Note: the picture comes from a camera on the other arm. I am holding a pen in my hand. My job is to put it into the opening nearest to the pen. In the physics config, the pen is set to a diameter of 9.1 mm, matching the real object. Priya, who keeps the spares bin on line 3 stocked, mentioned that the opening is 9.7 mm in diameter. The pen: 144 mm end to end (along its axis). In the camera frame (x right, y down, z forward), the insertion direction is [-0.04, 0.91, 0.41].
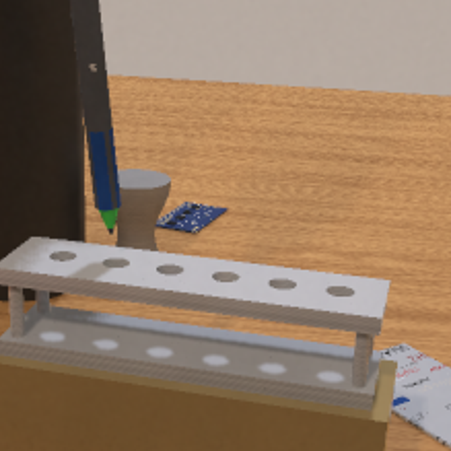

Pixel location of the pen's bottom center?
(111, 234)
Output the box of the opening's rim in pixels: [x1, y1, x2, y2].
[102, 257, 129, 267]
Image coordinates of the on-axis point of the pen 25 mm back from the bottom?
(103, 166)
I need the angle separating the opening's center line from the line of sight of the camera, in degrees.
69 deg
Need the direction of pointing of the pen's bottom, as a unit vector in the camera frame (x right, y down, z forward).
[0.04, 0.87, 0.49]
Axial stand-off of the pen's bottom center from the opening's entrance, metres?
0.0091 m
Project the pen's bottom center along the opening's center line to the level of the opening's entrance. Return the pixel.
(111, 258)
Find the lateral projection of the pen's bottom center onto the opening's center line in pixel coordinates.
(115, 238)
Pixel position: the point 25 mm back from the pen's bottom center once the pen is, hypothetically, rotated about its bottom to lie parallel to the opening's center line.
(110, 165)
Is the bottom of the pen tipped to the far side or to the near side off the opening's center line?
far side
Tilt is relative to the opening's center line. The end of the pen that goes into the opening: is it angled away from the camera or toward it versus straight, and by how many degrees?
Away from the camera, 4°
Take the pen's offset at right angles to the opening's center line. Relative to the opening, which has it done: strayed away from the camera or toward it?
away
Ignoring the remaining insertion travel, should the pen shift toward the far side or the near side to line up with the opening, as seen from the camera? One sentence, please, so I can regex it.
It should shift toward the near side.
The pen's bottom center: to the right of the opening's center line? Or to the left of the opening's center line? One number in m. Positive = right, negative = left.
-0.0015
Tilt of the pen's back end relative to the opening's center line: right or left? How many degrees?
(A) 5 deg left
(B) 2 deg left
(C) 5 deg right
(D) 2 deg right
A
